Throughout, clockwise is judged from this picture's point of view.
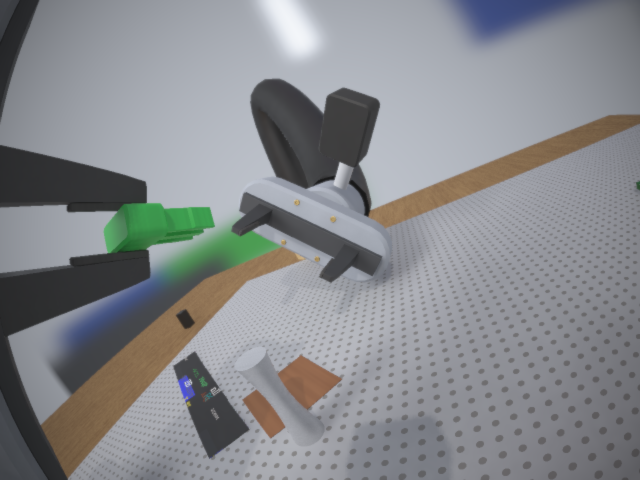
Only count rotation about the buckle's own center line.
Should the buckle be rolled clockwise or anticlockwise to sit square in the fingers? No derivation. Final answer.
clockwise
